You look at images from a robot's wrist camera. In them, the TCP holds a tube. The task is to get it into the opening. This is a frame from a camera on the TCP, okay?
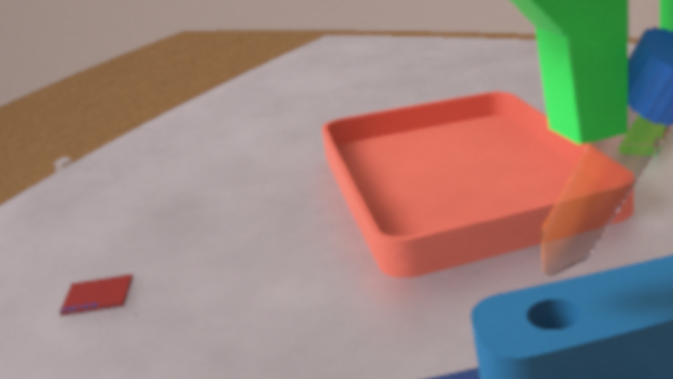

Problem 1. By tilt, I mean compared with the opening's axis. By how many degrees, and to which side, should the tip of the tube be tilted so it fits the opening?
24° to the right

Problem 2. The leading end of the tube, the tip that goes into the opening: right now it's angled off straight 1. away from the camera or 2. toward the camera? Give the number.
1

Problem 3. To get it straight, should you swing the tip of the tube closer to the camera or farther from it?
closer

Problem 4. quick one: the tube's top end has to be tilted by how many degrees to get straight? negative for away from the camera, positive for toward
-18°
